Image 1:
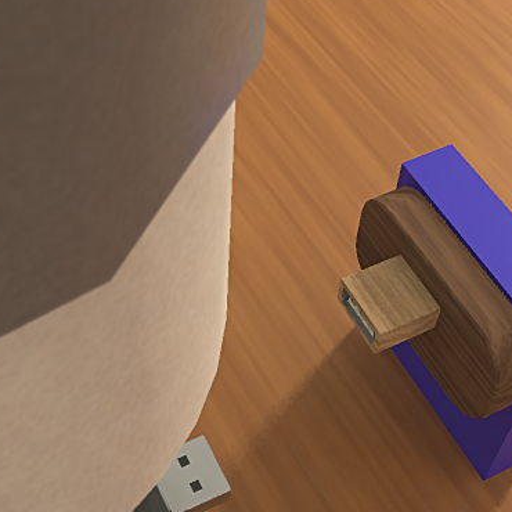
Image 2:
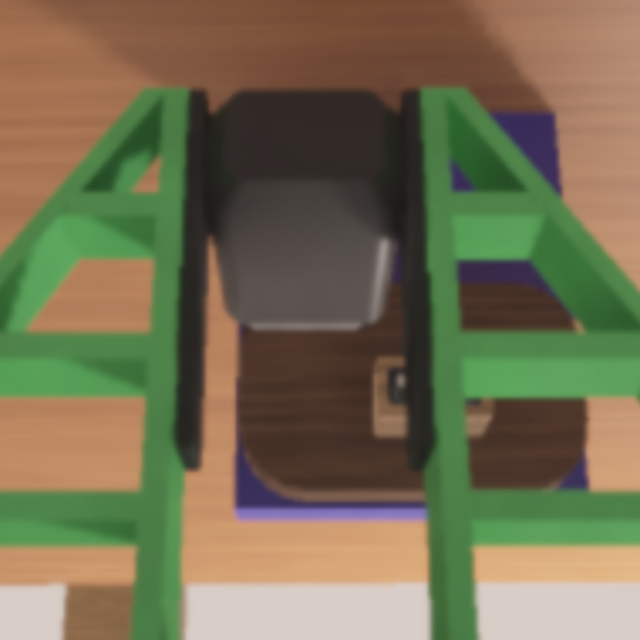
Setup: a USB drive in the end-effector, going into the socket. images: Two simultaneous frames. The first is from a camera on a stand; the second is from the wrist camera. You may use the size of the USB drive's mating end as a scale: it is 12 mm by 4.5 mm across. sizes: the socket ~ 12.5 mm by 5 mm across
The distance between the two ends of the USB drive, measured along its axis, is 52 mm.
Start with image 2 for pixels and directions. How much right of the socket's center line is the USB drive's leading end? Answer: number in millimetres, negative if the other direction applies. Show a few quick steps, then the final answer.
Tip at (304, 307), socket at (434, 385)
Gap along the axis ≈ 40.9 mm
Pushed straight in, it lands at (306, 387)
Its miss has a component of 127.7 px left
Scale that way ≈ 7.5 px/mm
Offset = 127.7 / 7.5 = 17.0 mm
=> -17.0
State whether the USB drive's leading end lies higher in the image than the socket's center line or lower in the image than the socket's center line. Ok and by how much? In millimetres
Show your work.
Tip at (304, 307), socket at (434, 385)
Gap along the axis ≈ 40.9 mm
Pushed straight in, it lands at (306, 387)
Its miss has a component of 1.8 px down in the image
Scale that way ≈ 7.75 px/mm
Offset = 1.8 / 7.75 = 0.2 mm
=> lower, 0.2 mm
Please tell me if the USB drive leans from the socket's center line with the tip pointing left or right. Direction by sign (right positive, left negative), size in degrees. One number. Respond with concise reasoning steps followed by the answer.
Tip at (304, 307)
50 mm back along its center line: (304, 143)
If it were straight, that would be at (300, 143)
The difference has a component of 4.6 px right
At about 12.46 px/mm, that's 4.6 / 12.46 = 0.4 mm
Its rear end leans asin(0.4 / 50) = 0° that way
=> 0
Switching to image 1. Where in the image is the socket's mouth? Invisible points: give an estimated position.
(357, 316)
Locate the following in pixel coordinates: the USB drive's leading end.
(217, 466)
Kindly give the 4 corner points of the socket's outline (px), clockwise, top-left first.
(343, 286), (375, 333), (372, 345), (340, 299)
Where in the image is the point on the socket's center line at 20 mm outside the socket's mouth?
(272, 352)
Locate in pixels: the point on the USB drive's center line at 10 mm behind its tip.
(168, 488)
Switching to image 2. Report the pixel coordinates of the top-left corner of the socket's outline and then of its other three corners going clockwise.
(387, 366), (480, 366), (482, 405), (388, 405)
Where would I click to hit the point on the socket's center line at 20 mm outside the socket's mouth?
(445, 350)
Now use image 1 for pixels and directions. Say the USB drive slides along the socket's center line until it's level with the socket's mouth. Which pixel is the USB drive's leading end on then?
(403, 381)
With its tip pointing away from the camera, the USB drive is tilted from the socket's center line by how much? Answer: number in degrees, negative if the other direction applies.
0
